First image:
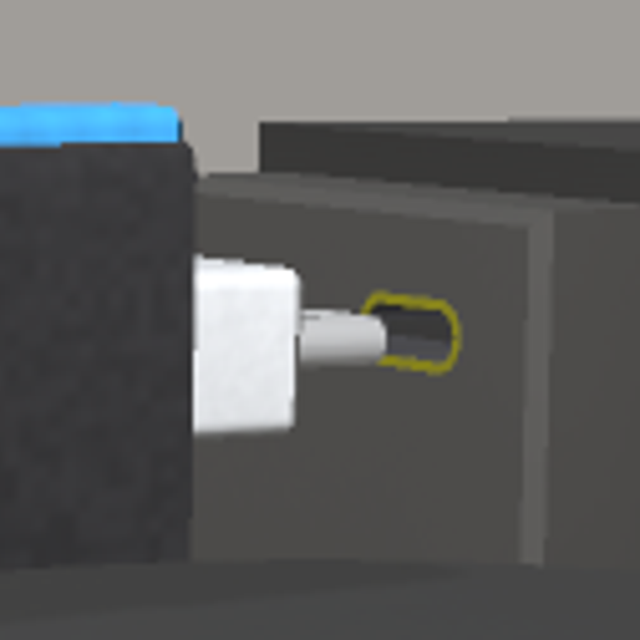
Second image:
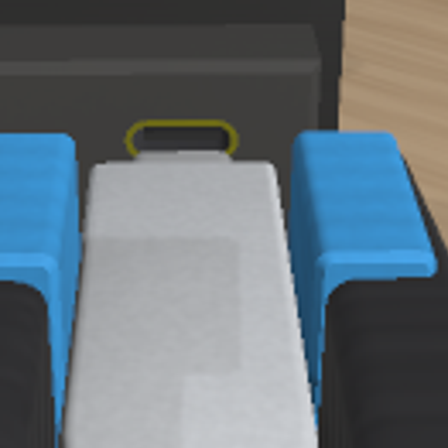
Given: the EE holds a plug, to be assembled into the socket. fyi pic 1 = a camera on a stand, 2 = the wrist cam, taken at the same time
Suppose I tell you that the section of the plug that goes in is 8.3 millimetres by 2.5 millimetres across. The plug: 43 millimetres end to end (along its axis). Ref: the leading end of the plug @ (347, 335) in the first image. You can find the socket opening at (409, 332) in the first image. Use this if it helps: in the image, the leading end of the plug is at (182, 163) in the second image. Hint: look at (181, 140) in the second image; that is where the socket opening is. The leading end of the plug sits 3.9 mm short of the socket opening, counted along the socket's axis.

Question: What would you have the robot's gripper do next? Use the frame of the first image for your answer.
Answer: It's lined up and straight, so slide it straight in.
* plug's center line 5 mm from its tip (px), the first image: (265, 339)
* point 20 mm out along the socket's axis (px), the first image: (75, 351)
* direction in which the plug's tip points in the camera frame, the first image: [0.73, 0.06, 0.68]
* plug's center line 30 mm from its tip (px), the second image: (186, 399)
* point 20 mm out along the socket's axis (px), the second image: (184, 273)
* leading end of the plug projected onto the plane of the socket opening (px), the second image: (181, 140)
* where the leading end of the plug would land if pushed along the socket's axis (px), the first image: (409, 332)
